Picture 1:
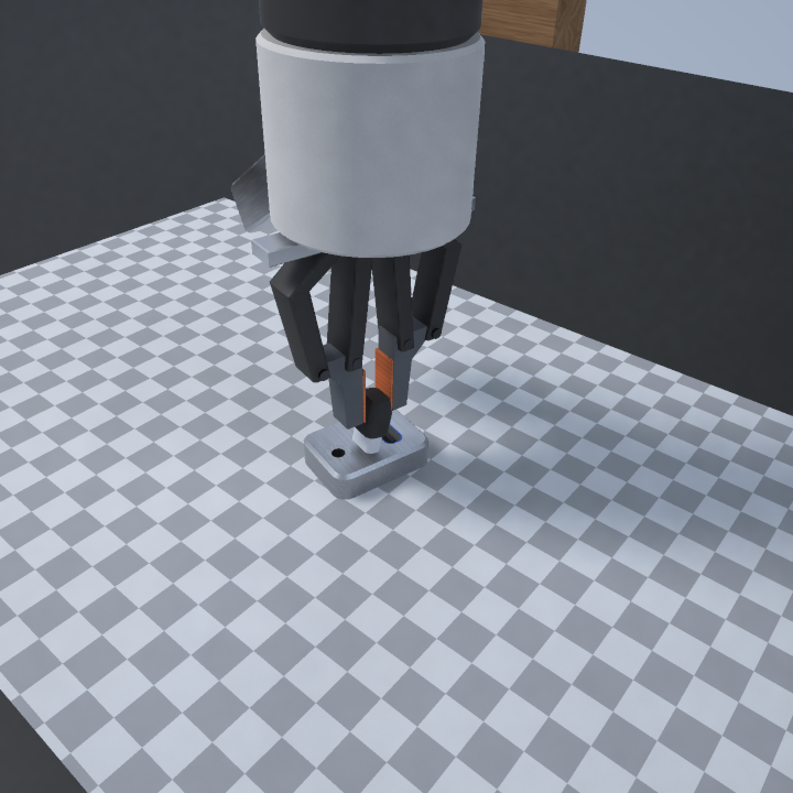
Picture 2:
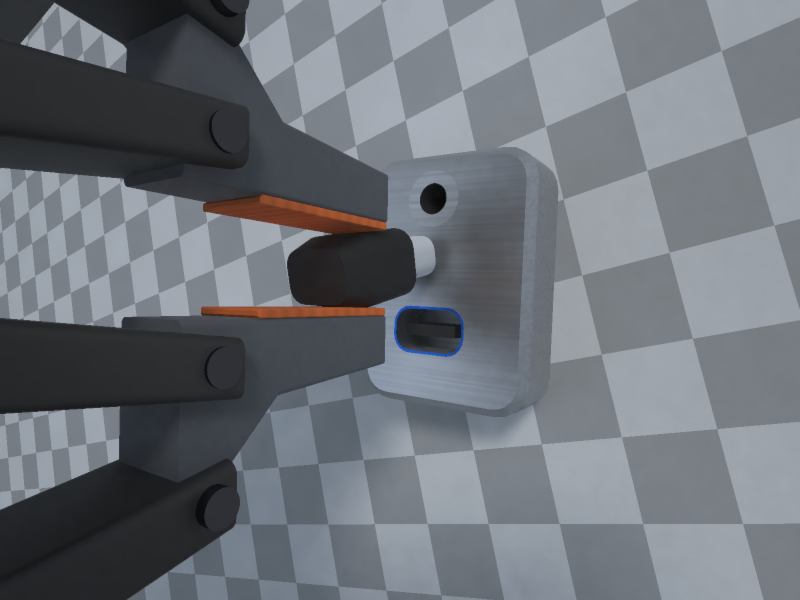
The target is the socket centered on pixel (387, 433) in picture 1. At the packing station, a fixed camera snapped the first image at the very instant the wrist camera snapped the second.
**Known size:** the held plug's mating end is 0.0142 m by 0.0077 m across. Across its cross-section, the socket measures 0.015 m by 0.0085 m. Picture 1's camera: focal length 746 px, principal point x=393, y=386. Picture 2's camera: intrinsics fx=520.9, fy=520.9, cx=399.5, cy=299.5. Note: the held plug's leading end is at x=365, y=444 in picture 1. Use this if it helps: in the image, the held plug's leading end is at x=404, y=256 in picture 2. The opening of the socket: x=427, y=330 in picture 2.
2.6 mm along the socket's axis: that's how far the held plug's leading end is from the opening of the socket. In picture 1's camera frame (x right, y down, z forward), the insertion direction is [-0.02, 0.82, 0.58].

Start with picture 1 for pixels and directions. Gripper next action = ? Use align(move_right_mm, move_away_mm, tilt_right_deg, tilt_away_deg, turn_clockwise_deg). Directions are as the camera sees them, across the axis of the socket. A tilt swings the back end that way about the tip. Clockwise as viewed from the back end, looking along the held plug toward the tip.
align(9.8, 11.7, -10, -7, 2)
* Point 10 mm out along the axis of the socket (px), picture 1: x=387, y=415
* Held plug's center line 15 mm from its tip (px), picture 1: x=371, y=416
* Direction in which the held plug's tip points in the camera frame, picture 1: [-0.19, 0.86, 0.47]
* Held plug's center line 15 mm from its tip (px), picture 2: x=358, y=267
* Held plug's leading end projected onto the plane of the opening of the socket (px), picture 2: x=412, y=257
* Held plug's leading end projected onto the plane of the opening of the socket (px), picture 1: x=365, y=449
